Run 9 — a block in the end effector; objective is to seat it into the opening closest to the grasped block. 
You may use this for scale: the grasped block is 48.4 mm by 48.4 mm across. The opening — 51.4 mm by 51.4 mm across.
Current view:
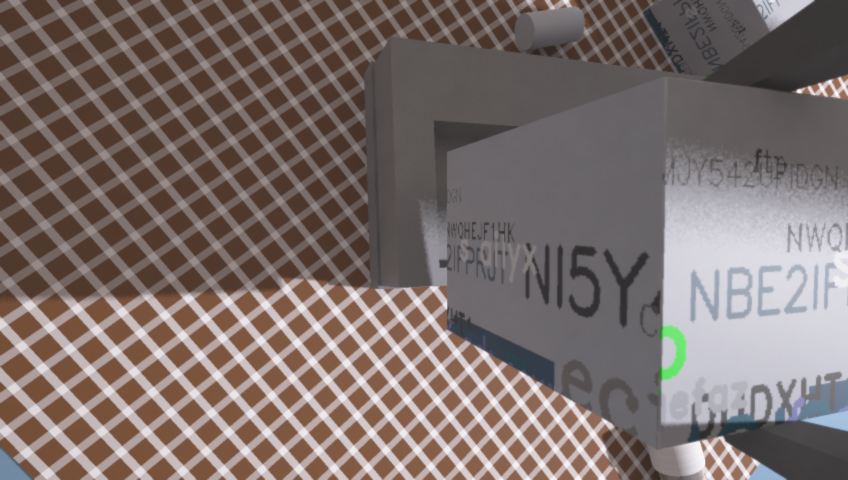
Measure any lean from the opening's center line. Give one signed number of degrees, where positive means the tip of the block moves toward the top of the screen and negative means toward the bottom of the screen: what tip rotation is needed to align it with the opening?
-5.9

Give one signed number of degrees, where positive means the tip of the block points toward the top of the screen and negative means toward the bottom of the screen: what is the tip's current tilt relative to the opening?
5.9

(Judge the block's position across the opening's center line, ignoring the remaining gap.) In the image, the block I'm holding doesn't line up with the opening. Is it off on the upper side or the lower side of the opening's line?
lower

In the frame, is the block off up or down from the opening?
down

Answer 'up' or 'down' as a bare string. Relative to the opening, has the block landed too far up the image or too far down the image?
down

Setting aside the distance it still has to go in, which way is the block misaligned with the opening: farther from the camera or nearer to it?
Nearer

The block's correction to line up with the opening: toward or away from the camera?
Away

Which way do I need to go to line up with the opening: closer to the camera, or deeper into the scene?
Deeper into the scene.
